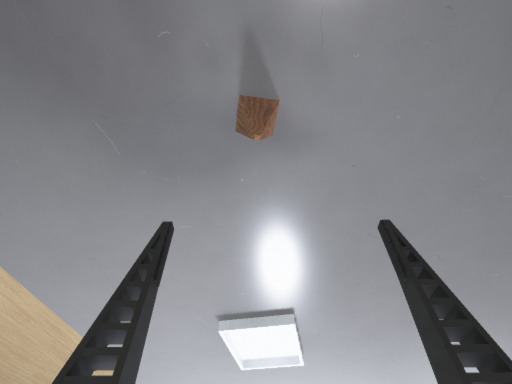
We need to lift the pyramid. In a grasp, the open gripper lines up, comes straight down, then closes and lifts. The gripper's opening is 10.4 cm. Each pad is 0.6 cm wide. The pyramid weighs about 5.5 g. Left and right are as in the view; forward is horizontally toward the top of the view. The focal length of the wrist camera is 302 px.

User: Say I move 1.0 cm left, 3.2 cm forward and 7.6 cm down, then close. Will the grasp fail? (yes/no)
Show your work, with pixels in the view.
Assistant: Open fingertips: [172, 100] and [338, 98]
Their height above the table: 2.0 cm
Way in: clear.
Between the pads: nothing. They close 1.2 cm to the side of it.
Answer: yes

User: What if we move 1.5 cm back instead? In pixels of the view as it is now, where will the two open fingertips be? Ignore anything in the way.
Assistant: [178, 244] and [371, 242]

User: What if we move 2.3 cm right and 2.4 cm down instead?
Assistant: [221, 193] and [405, 192]
